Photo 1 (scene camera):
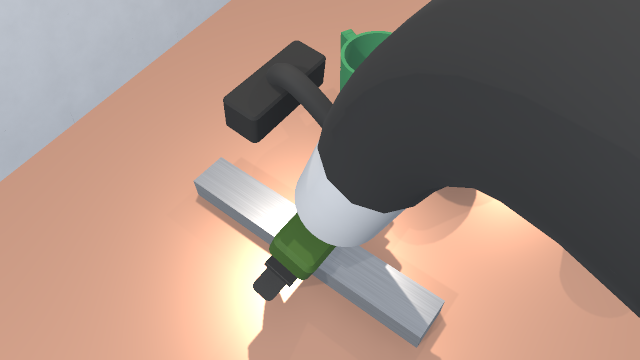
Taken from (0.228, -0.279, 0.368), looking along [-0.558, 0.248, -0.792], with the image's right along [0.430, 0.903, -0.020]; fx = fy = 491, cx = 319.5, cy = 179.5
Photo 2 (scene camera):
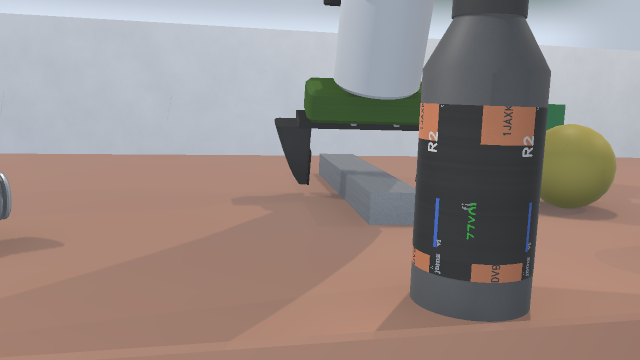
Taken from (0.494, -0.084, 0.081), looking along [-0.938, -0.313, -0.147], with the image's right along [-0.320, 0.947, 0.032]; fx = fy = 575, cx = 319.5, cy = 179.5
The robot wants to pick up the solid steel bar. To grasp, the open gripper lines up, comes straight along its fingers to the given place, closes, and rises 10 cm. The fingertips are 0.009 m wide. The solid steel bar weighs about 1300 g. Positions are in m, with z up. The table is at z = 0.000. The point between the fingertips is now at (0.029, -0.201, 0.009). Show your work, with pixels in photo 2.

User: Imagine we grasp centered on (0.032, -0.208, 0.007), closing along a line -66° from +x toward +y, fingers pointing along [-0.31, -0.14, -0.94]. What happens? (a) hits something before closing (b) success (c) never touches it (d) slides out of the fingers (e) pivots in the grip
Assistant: Open fingertips: (299, 183) and (408, 185)
Their height above the table: 0.007 m
Way in: clear.
The fingers overlap it by 0.016 m from their tips.
Width at the pads: 0.035 m
Once gripped, the pads press on it head-on.
Weight: about 1300 g
Center of mass: (359, 181)
The pads can hold that.
Answer: b
